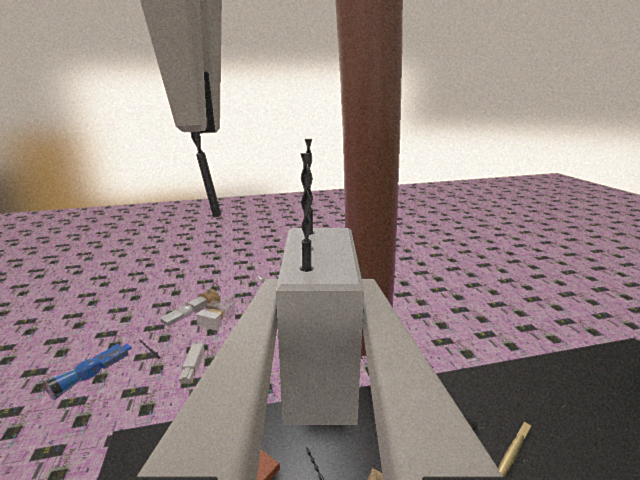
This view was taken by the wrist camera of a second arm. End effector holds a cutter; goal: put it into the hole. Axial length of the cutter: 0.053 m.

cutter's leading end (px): (217, 216)
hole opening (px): (308, 248)
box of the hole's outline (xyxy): [302, 246, 314, 250]
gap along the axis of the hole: 14 mm
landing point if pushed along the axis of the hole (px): (220, 249)
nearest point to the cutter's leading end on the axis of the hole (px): (307, 215)
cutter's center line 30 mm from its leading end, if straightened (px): (208, 133)
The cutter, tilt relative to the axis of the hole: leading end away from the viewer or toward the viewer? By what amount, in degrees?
toward, 2°
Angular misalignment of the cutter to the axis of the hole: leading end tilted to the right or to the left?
right
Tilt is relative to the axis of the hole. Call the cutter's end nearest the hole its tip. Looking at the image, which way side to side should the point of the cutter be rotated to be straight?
Left
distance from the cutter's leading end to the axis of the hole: 34 mm
